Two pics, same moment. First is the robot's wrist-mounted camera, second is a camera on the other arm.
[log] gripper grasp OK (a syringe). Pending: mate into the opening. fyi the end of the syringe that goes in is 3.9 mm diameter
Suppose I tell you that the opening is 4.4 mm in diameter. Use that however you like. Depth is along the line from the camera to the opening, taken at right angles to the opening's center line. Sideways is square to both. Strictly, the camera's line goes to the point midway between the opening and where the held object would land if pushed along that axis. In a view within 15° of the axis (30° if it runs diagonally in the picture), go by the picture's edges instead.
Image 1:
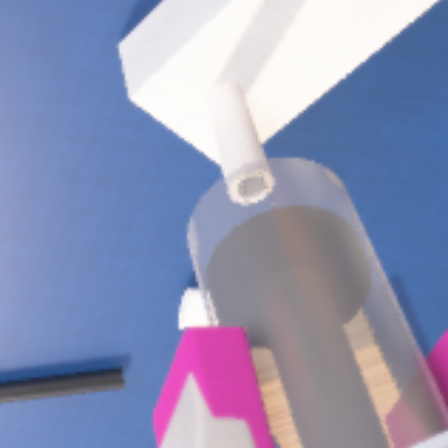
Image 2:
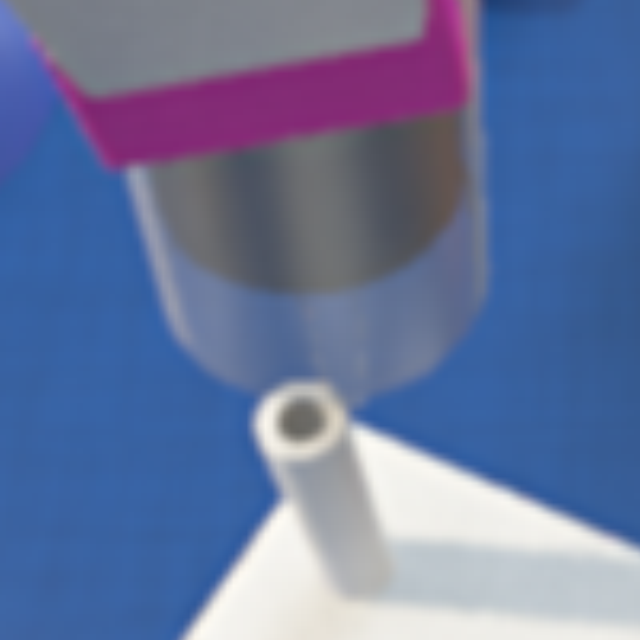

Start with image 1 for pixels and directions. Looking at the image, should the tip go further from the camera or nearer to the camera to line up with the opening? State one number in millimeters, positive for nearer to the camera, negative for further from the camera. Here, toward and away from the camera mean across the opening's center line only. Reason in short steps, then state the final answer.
Image 1: tip at (248, 169), opening at (251, 187)
Image 2: tip at (346, 394), opening at (301, 419)
Let g be the gap along the axis, d the offset away from image 1's camera, and s the offset to the right in image 1
s ≈ 0.3 mm
In image 1 it looks -2.8 mm out along the axis: 0.66 g + 0.75 d = -2.8
In image 2 it looks 4.0 mm across the axis (right is positive): -0.98 d + 0.22 s = 4.0
Solving: g = 0.3 mm, d = -4.0 mm
=> -4.0
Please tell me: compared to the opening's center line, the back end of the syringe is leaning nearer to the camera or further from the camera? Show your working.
If it were straight, the syringe would be seen about 40° from end-on
It's seen about 35° from end-on
Its back end leans 40 - 35 = 5° nearer to the camera, so its tip points further from the camera
=> nearer
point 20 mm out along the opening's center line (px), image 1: (277, 271)
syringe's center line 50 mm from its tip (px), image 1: (324, 387)
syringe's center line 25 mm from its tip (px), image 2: (311, 177)
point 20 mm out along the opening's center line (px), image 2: (241, 264)
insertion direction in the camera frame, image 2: [0.05, 0.52, 0.85]
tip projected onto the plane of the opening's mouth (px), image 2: (347, 396)
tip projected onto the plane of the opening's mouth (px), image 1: (247, 168)
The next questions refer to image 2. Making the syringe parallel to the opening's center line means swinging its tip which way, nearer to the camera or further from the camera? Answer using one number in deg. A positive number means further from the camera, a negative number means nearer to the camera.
0
